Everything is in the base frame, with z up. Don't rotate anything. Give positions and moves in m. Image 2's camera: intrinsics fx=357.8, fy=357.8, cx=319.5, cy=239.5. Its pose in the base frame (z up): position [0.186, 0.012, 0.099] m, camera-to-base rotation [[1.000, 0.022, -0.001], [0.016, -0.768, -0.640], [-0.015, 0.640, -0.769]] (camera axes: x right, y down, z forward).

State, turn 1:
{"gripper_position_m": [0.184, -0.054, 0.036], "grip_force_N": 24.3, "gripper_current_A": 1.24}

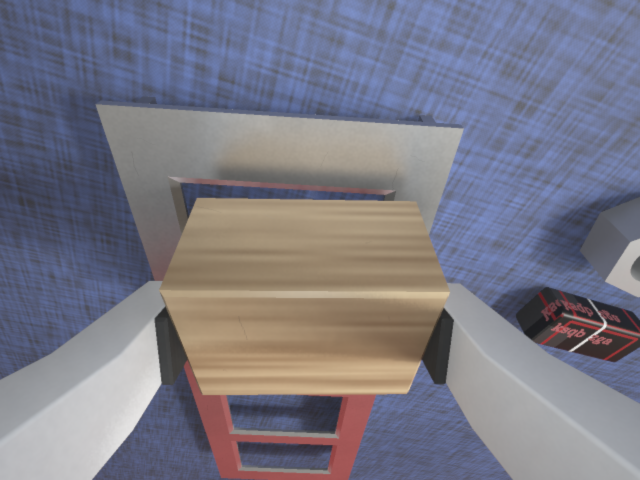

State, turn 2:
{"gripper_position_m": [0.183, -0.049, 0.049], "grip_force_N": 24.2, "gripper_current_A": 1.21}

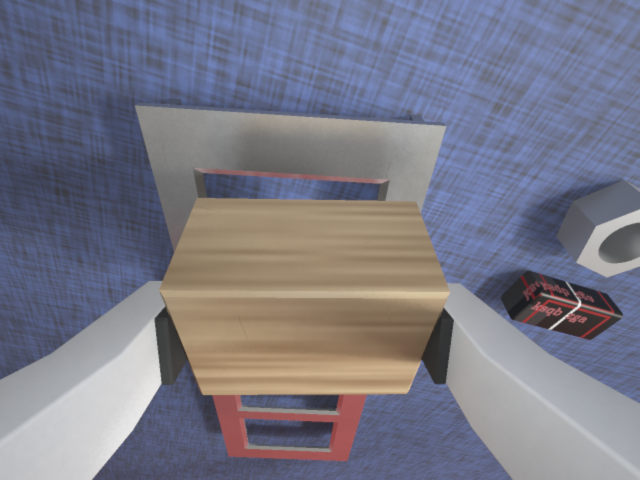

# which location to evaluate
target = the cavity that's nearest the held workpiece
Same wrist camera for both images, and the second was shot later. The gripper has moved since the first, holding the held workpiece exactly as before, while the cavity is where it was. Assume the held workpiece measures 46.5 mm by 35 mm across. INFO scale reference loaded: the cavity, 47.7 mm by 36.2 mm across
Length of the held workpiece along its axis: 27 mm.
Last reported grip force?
24.2 N
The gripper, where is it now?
[0.183, -0.049, 0.049]
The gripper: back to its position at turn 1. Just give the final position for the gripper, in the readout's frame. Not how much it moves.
[0.184, -0.054, 0.036]
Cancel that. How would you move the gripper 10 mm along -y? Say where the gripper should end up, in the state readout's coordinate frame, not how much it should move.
[0.183, -0.059, 0.049]
